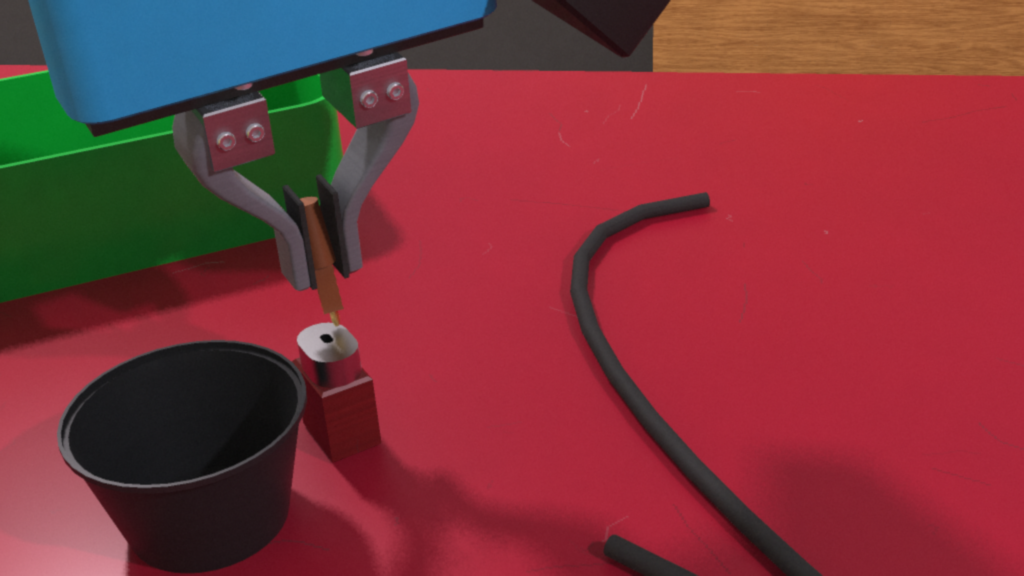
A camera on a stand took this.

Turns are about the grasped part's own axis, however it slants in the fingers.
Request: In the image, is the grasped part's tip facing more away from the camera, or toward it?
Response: away
